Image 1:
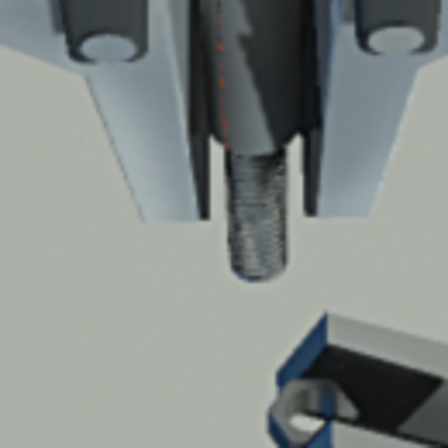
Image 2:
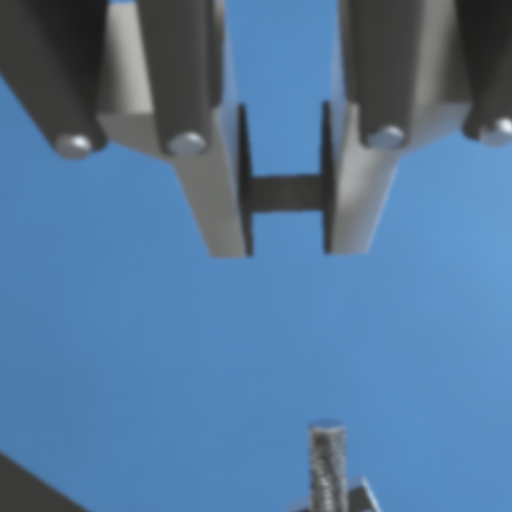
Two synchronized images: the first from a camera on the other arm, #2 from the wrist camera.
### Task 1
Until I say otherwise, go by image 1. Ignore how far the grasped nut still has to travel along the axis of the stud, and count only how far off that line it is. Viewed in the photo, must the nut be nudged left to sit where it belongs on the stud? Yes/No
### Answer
Yes

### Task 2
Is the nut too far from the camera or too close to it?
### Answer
Too far from the camera, by 6.8 mm.

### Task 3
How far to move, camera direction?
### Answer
6.8 mm toward the camera.
